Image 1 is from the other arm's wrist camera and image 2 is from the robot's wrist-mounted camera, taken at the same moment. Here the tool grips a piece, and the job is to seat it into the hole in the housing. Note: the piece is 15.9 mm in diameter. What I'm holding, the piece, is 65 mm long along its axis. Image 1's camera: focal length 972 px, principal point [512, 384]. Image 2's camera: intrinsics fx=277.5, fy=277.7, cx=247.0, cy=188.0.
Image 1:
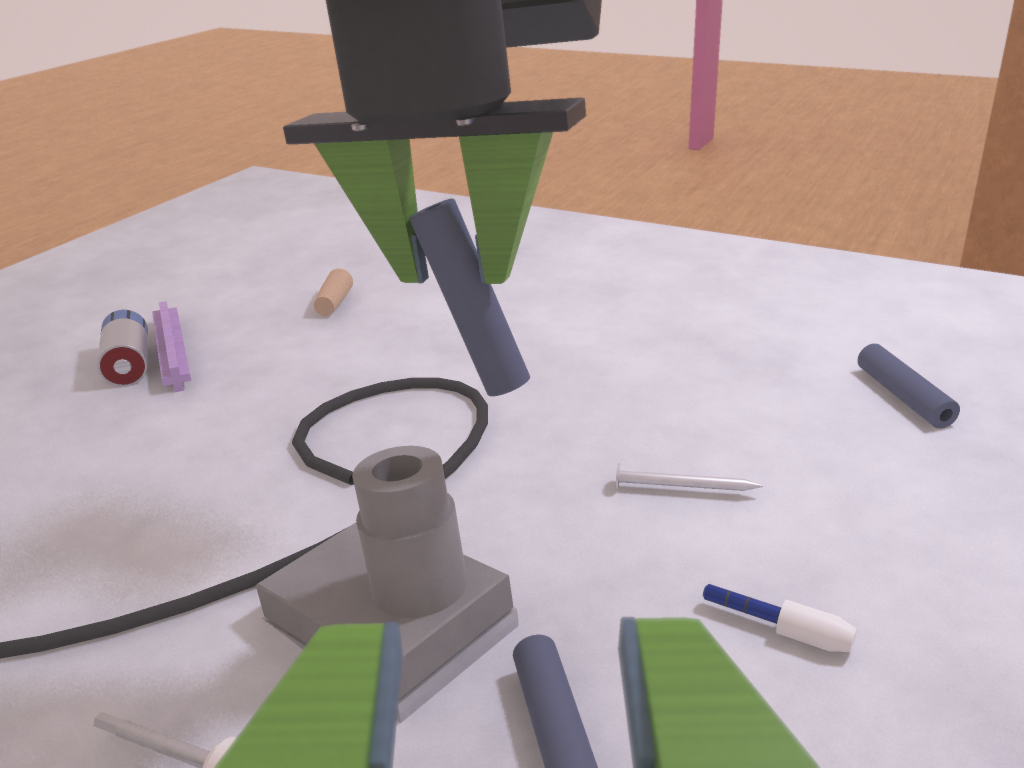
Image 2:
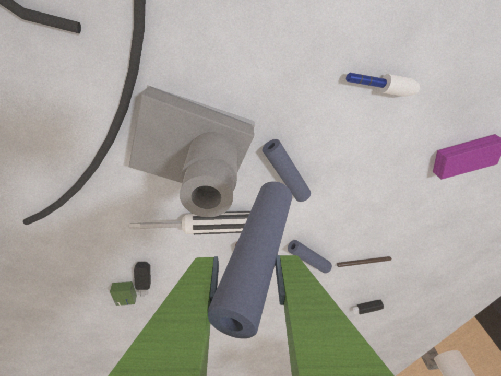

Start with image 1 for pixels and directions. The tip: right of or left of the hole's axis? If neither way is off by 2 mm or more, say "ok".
Right
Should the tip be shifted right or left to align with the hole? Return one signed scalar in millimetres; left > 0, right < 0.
+42.2
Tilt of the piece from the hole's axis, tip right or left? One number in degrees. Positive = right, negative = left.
+15
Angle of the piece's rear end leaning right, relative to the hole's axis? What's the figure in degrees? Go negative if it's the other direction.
-15
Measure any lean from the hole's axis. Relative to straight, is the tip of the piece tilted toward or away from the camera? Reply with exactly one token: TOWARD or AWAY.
TOWARD
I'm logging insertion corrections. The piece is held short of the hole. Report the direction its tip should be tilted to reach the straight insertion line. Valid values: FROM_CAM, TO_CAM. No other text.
FROM_CAM
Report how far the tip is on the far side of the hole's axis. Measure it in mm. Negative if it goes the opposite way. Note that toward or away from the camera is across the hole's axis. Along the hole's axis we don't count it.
+1.0
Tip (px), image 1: [508, 385]
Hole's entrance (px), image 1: [397, 467]
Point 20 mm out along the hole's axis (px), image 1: [387, 417]
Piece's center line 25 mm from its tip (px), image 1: [480, 319]
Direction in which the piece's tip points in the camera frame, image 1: [0.38, 0.88, 0.29]
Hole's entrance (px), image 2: [206, 197]
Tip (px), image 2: [275, 195]
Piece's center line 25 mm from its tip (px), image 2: [263, 231]
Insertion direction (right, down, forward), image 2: [-0.02, -0.60, 0.80]
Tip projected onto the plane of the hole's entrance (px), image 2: [271, 167]
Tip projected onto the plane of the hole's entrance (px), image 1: [516, 446]
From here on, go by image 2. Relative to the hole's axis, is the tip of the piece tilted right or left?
Right
